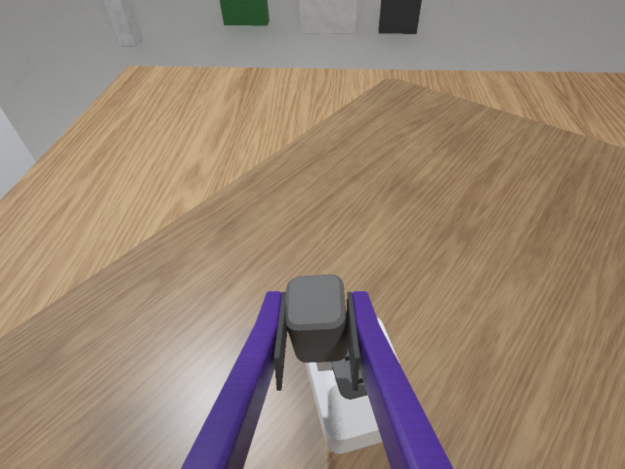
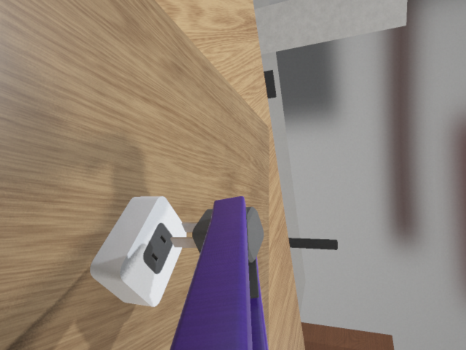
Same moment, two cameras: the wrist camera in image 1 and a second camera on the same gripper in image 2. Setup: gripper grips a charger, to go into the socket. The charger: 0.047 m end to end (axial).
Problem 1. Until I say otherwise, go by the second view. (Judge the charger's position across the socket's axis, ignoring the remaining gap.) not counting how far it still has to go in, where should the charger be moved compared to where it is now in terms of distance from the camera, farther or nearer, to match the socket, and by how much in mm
farther, 13.1 mm
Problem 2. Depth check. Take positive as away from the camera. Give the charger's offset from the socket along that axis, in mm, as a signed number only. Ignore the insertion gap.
-13.1
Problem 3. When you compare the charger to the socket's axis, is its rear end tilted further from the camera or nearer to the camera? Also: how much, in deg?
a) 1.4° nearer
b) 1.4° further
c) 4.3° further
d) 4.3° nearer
d
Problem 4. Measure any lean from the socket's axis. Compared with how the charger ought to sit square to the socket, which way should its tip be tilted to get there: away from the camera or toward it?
Toward it
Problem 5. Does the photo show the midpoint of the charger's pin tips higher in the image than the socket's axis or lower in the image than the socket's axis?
Higher
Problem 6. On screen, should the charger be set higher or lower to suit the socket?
lower
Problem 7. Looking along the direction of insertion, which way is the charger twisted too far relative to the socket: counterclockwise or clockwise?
clockwise
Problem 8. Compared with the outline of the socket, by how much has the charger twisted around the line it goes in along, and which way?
Clockwise, 14.6°.
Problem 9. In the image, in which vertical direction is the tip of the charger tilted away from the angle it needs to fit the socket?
Down
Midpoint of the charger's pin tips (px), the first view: (325, 356)
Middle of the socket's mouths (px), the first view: (355, 368)
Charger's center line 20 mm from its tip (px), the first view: (321, 334)
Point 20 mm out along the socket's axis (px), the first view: (358, 349)
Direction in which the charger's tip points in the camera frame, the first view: [0.10, 0.66, 0.75]
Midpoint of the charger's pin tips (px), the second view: (178, 234)
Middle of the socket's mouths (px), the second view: (159, 248)
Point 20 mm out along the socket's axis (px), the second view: (187, 249)
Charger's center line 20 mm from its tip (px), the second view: (208, 234)
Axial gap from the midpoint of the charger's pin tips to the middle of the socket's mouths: 21.0 mm
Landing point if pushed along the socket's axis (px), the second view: (147, 233)
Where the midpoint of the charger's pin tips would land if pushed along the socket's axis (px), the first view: (325, 376)
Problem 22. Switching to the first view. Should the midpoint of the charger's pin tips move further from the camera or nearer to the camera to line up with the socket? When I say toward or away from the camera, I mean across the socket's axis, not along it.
Further
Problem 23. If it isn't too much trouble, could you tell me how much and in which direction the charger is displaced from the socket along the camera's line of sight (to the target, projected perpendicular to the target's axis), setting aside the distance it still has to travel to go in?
5.1 mm toward the camera
